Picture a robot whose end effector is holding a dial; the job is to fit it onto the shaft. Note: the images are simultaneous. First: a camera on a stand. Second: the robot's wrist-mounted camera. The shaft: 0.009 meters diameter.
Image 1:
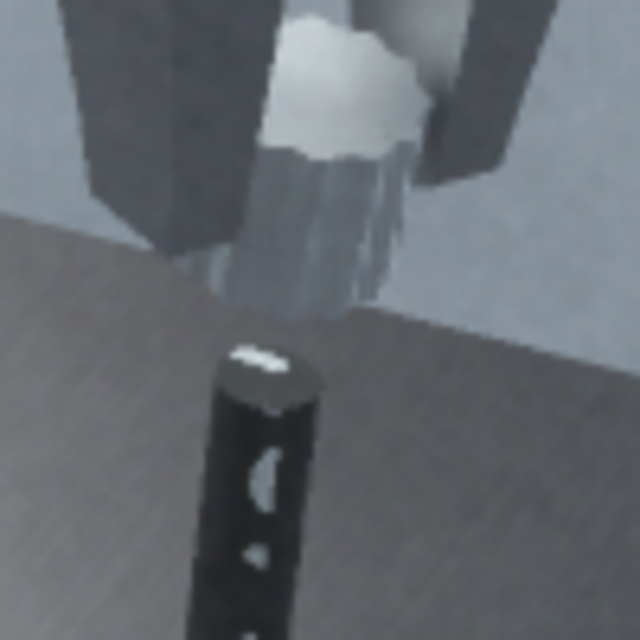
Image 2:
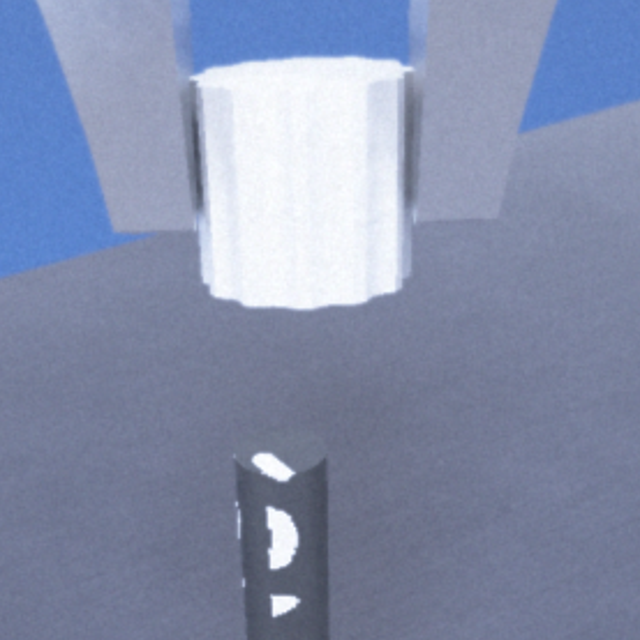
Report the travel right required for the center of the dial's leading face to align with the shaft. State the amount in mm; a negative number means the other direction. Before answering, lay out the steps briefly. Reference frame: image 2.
Leading end at [306, 277], shaft at [280, 450]
Gap along the axis ≈ 15.8 mm
Pushed straight on, it lands at [310, 432]
Its miss has a component of 30.6 px right
Scale that way ≈ 10.31 px/mm
Offset = 30.6 / 10.31 = 3.0 mm
=> -3.0

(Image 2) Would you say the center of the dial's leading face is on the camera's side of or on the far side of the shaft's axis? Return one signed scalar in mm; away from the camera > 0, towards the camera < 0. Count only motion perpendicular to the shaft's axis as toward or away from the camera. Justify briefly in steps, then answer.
Image 2: leading end at [306, 277], shaft at [280, 450]
Image 1: leading end at [280, 247], shaft at [268, 377]
Let g be the gap along the axis, d the offset away from image 2's camera, and s the offset to the right in image 2
s ≈ 3.0 mm
In image 2 it looks 15.3 mm out along the axis: 0.86 g + 0.51 d - 0.01 s = 15.3
In image 1 it looks 10.6 mm out along the axis: 0.83 g - 0.44 d - 0.34 s = 10.6
Solving: g = 15.8 mm, d = 3.4 mm
=> +3.4

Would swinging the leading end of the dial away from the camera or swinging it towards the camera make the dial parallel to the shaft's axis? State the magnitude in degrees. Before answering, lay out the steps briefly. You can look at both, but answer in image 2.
Leading end at [306, 277]
10 mm back along its center line: [303, 159]
If it were straight, that would be at [303, 163]
The difference has a component of 5.1 px away from the camera
At about 3.97 px/mm, that's 5.1 / 3.97 = 1.3 mm
Its tail end leans asin(1.3 / 10) = 7° that way, so its leading end points towards the camera
=> 7° away

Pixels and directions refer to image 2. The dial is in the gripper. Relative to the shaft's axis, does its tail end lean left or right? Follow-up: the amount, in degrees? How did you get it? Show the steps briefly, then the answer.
Leading end at [306, 277]
10 mm back along its center line: [303, 159]
If it were straight, that would be at [303, 163]
The difference has a component of 0.2 px left
At about 11.79 px/mm, that's 0.2 / 11.79 = 0.0 mm
Its tail end leans asin(0.0 / 10) = 0° that way
=> 0°

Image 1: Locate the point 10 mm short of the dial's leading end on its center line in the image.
[301, 152]

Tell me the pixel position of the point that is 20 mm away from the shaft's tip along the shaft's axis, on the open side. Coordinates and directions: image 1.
[293, 176]

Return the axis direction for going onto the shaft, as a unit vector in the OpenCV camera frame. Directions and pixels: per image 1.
[-0.06, 0.86, 0.51]

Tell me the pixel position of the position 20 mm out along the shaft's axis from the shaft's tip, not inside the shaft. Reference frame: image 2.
[271, 247]

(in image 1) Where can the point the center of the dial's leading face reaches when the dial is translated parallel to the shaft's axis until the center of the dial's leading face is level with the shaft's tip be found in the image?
[261, 407]

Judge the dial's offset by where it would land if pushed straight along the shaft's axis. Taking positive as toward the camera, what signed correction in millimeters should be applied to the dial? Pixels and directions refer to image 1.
-4.4 mm
